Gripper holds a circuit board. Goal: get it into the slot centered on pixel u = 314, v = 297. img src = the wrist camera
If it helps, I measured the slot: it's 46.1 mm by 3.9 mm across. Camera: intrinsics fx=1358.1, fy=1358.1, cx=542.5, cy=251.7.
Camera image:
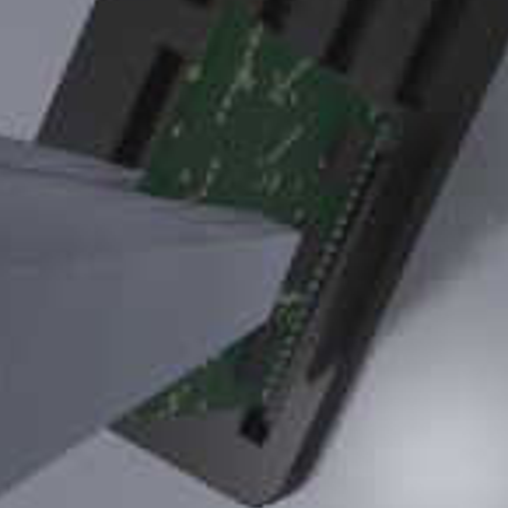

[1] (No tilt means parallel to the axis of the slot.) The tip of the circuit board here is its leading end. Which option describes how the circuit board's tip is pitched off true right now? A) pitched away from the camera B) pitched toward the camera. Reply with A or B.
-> A
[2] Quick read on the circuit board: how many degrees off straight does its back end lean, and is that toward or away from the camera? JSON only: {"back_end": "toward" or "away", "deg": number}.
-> {"back_end": "toward", "deg": 4.2}
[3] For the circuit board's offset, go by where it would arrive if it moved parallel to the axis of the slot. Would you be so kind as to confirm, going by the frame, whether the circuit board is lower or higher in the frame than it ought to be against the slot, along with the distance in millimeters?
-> Higher, 5 mm
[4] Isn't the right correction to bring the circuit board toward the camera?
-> No
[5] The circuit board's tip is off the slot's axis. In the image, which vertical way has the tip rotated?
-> Down
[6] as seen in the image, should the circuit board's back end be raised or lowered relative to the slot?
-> it should be lowered.
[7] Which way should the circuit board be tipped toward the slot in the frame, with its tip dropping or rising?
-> rising
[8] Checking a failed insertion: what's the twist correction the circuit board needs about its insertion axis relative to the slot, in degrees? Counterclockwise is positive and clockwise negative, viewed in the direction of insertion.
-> -3.2°
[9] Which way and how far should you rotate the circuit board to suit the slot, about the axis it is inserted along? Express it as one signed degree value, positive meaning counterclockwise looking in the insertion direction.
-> -3.2°
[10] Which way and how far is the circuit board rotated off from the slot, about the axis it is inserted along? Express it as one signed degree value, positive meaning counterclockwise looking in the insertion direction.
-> +3.2°
